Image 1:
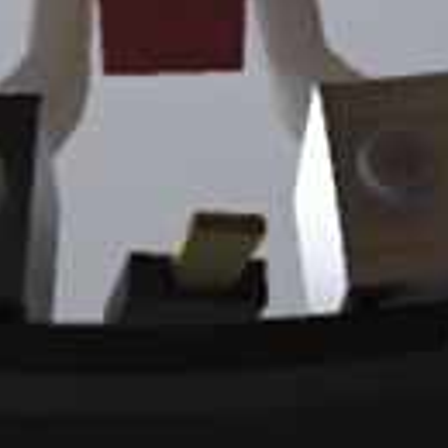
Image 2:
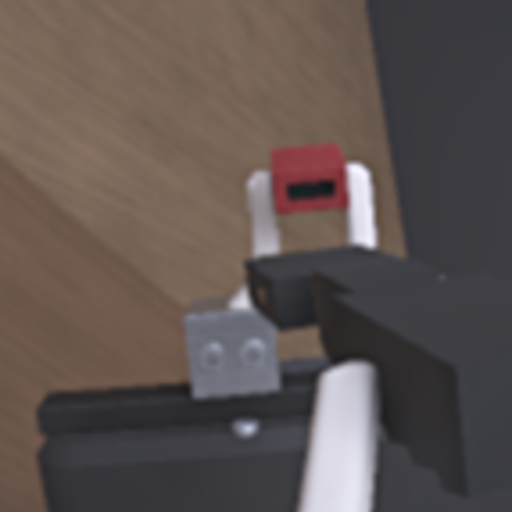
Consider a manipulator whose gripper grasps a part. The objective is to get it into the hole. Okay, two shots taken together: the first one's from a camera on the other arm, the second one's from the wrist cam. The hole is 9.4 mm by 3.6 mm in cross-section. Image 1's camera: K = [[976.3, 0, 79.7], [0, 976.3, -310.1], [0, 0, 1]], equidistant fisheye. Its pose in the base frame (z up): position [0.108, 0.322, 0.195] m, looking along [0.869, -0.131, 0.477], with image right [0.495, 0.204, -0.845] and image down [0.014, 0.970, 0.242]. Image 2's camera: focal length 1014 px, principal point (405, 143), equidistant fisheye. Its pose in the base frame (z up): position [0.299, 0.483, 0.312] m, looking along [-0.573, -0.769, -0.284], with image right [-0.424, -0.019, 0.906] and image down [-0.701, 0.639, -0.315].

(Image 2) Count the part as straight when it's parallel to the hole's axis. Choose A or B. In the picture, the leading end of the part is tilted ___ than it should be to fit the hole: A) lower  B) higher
A
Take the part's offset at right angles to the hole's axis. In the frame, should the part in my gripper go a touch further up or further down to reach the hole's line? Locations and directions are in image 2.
up
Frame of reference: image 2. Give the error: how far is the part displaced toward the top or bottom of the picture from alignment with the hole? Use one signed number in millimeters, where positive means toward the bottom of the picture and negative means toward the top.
+6.1 mm
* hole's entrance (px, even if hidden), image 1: (172, 49)
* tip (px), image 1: (231, 222)
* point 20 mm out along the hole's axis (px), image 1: (173, 170)
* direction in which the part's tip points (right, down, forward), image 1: [0.14, -0.85, -0.51]
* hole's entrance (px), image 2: (311, 190)
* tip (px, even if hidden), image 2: (282, 260)
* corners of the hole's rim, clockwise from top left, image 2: (284, 182), (336, 178), (337, 197), (286, 202)
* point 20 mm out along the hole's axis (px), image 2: (317, 217)
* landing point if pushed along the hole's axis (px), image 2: (279, 223)
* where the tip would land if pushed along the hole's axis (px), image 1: (239, 85)
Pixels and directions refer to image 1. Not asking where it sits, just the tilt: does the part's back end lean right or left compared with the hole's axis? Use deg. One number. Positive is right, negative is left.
-13
